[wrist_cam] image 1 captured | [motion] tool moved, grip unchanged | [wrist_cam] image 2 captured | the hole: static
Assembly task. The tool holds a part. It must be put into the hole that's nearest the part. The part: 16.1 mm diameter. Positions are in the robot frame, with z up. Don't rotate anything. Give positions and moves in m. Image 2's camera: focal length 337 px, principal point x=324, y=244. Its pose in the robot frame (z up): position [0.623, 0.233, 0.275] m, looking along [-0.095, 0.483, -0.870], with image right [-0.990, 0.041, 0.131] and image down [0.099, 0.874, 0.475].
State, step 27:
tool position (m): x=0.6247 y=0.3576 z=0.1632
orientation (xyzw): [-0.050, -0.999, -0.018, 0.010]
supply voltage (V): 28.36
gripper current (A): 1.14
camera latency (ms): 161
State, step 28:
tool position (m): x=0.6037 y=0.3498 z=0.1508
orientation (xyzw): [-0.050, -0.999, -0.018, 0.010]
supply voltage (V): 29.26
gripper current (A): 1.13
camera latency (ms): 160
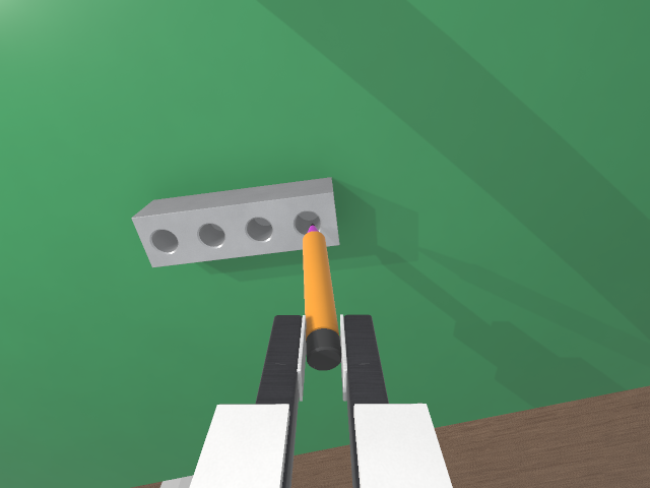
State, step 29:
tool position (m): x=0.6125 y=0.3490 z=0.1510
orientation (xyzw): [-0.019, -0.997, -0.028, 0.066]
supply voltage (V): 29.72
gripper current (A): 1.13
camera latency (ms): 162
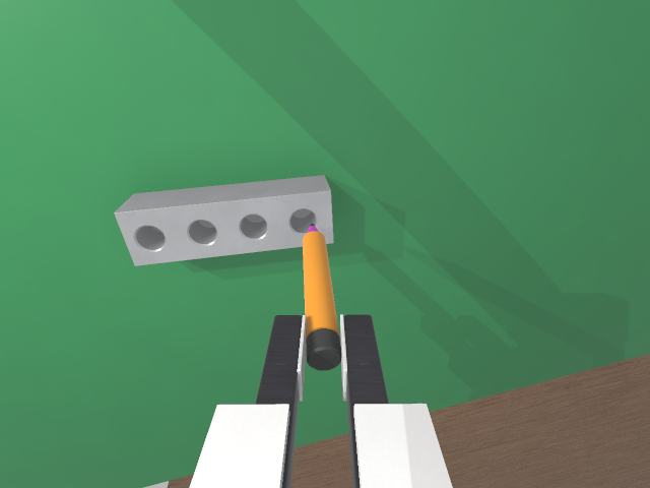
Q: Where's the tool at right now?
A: x=0.6125 y=0.3490 z=0.1510

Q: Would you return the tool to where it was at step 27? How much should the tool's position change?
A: x=0.0122 y=0.0086 z=0.0122
